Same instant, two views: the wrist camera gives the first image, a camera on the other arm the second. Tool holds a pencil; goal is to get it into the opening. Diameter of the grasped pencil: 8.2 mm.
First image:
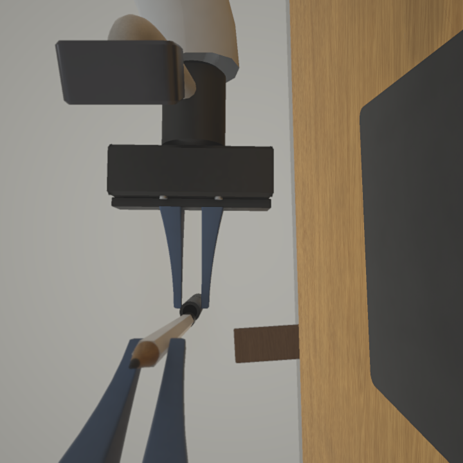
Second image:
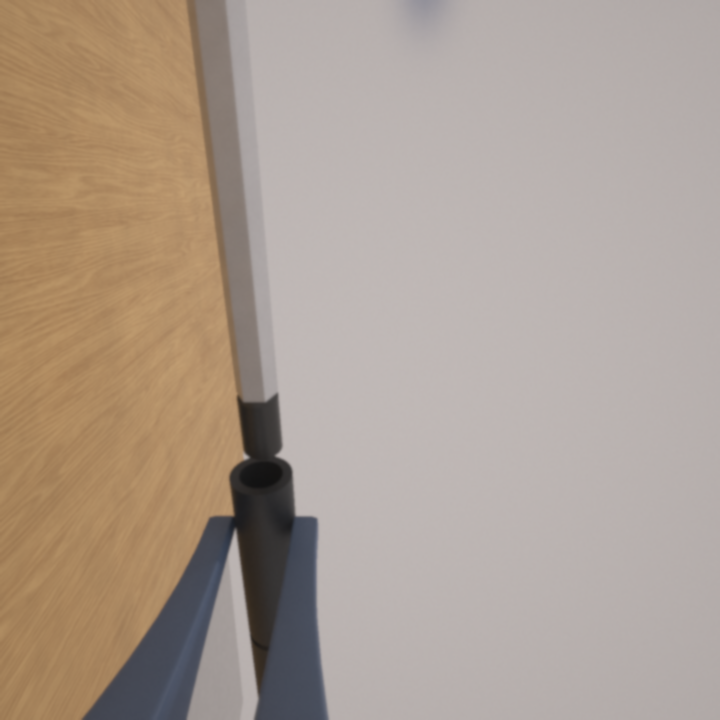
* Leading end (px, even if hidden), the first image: (189, 319)
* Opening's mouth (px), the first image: (189, 311)
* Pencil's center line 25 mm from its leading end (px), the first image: (184, 322)
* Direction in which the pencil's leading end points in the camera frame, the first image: [-0.01, 0.15, 0.99]
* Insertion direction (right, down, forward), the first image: [-0.02, 0.09, 1.00]
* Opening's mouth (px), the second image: (261, 474)
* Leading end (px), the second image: (263, 450)
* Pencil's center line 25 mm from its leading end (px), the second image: (252, 344)
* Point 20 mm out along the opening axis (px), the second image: (252, 389)
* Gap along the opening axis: 3 mm
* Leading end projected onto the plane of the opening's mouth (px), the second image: (264, 462)
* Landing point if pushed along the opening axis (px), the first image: (189, 318)
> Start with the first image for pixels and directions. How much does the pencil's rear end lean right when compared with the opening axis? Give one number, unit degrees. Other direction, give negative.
0
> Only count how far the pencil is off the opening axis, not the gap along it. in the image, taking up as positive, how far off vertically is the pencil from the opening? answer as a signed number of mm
-4 mm
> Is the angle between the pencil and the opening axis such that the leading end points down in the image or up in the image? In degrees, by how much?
3° down
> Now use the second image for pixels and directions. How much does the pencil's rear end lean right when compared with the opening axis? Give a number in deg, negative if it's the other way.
0
